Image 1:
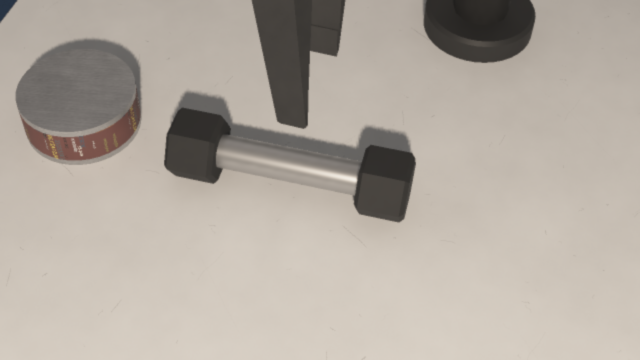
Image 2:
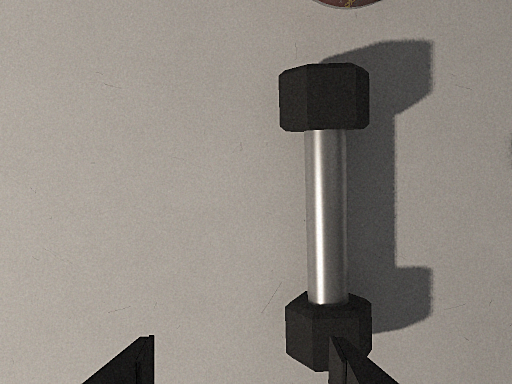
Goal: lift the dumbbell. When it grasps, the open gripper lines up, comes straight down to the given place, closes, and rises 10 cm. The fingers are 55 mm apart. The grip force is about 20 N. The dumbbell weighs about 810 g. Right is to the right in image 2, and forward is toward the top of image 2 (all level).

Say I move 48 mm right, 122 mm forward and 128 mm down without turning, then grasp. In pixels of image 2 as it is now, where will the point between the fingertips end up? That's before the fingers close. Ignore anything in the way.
[328, 48]

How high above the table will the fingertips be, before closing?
23 mm

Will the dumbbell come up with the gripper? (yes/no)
no

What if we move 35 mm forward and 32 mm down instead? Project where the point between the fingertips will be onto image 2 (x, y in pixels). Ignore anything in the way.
[242, 231]

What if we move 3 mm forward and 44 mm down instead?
[242, 304]

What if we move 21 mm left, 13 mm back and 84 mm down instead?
[199, 309]

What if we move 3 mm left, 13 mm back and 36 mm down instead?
[235, 349]

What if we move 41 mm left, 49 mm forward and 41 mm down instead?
[136, 192]

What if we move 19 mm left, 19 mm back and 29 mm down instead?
[191, 373]

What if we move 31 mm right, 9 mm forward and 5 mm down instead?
[338, 323]

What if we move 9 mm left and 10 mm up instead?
[210, 373]
